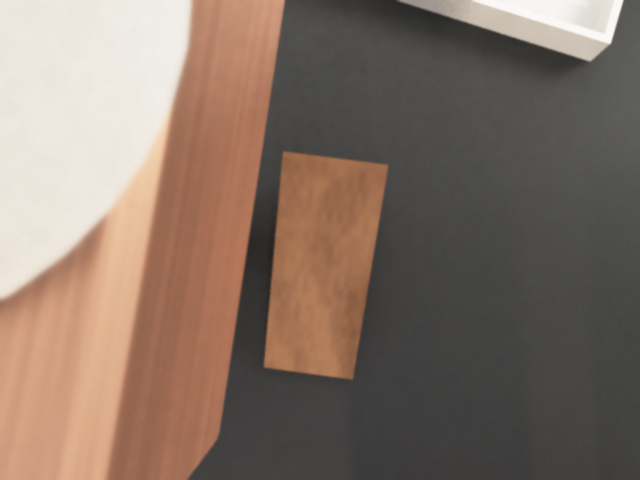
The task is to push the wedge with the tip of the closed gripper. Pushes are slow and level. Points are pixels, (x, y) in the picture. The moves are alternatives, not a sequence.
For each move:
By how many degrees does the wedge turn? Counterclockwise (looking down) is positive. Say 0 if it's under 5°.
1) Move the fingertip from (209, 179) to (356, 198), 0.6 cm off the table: -43
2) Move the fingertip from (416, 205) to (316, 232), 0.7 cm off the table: 21
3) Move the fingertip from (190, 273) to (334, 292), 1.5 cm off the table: 44
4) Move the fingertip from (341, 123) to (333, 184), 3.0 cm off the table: 0
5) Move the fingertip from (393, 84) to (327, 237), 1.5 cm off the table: 0
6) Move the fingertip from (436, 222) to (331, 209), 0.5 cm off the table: 29
